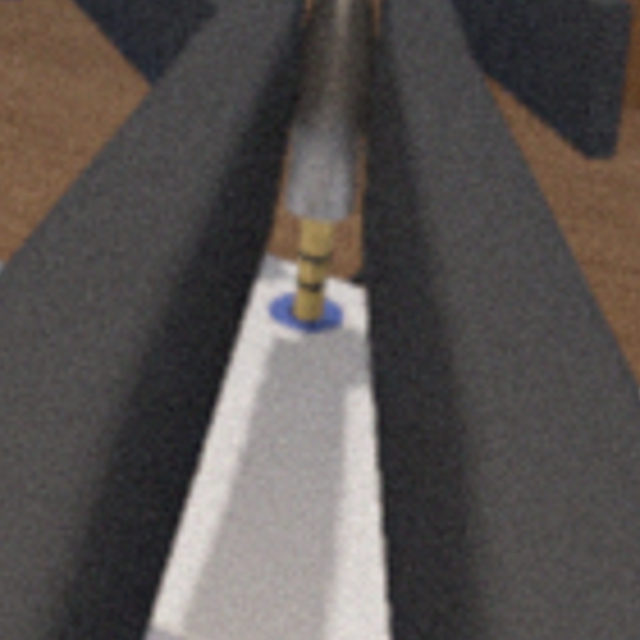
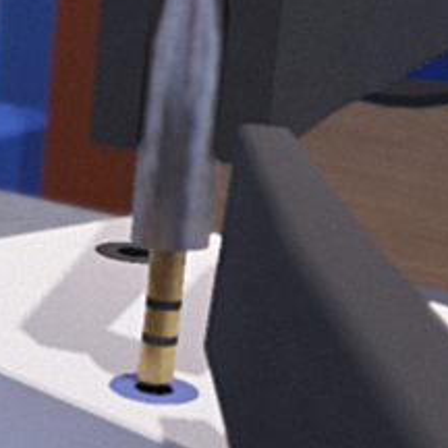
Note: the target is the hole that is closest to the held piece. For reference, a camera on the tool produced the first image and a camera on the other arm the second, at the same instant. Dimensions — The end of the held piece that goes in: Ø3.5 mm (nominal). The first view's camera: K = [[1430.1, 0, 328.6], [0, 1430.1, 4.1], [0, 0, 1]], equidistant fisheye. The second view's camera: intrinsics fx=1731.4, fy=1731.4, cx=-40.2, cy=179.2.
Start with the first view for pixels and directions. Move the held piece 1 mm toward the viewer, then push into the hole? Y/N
No. That move goes the wrong way. Move the held piece 1 mm away from the viewer. Then guide it straight in.

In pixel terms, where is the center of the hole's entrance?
(305, 312)

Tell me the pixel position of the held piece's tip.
(307, 316)

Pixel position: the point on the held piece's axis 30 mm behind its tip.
(336, 64)

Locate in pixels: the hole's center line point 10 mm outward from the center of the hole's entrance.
(315, 232)

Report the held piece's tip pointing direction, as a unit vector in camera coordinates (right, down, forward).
[-0.10, 0.94, 0.33]

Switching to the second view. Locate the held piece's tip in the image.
(154, 383)

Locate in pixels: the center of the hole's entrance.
(154, 388)

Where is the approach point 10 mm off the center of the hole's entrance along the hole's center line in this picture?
(164, 288)

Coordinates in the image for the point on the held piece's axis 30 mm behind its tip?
(187, 73)

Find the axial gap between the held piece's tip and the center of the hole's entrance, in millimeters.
0 mm

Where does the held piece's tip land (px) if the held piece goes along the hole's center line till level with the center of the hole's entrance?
(154, 384)

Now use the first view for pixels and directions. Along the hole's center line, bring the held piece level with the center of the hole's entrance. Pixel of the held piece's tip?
(307, 317)
